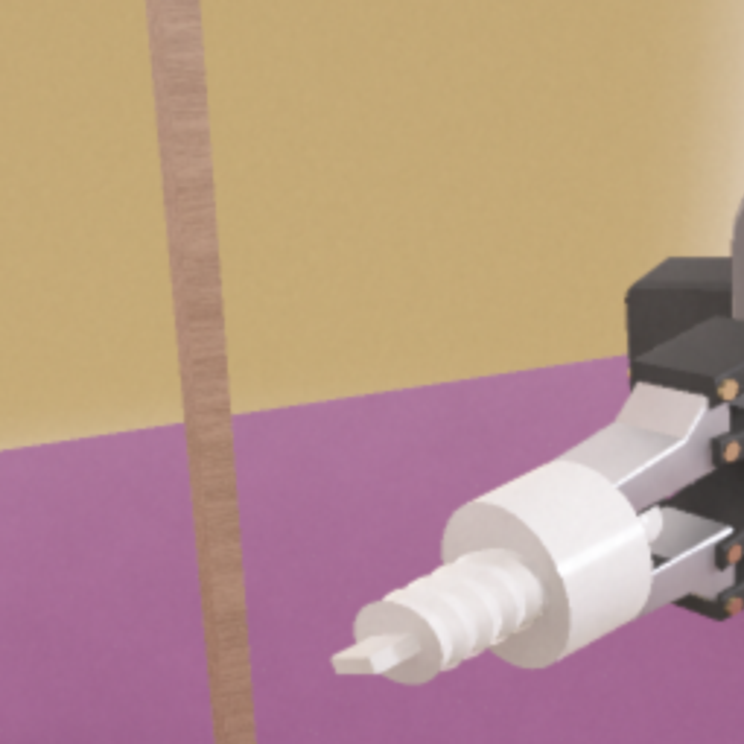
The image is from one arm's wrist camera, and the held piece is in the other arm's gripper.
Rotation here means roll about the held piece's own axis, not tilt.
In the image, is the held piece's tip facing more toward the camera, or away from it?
Toward
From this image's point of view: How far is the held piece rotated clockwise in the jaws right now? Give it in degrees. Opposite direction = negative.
-22
